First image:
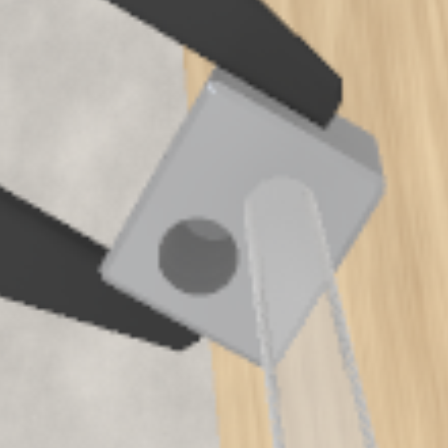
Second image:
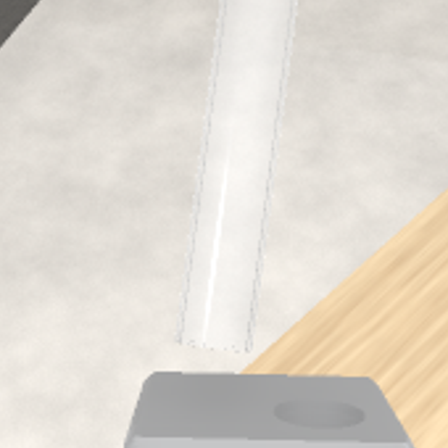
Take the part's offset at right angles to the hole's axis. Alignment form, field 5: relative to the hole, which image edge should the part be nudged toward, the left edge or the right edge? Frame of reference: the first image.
Left edge
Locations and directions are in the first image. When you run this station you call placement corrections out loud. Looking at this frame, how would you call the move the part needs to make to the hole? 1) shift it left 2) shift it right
1
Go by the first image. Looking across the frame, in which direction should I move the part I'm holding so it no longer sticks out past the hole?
To the left.
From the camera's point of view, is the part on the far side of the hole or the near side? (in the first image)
The near side
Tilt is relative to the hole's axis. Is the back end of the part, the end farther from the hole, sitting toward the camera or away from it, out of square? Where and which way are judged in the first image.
Away from it
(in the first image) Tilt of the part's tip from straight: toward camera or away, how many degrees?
Toward, 9.0°
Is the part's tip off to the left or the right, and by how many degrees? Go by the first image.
The left, 8.4°
